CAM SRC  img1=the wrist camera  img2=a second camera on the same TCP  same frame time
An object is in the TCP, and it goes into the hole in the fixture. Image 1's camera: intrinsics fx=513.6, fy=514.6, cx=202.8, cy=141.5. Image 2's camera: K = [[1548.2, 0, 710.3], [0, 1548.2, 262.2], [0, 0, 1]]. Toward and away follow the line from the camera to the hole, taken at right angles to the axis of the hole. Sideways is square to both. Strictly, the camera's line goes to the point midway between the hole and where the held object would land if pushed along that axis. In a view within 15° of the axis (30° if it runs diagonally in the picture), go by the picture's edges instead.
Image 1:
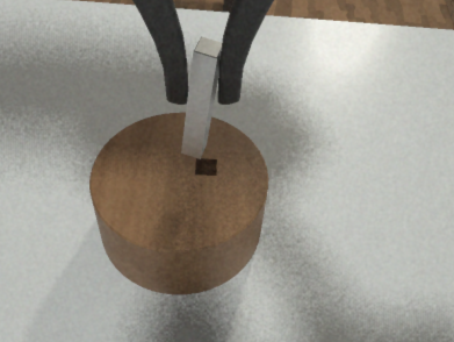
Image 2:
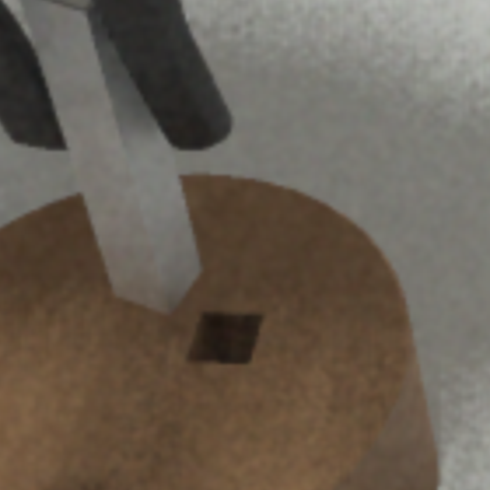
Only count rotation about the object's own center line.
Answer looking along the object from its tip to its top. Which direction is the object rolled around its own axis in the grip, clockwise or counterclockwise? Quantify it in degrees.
18.4° counterclockwise

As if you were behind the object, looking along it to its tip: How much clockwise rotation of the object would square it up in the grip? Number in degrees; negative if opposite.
-18.4

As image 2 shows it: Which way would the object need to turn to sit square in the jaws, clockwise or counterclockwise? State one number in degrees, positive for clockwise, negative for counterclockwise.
-18.4

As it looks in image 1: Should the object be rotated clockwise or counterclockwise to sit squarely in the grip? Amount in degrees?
18.4° counterclockwise
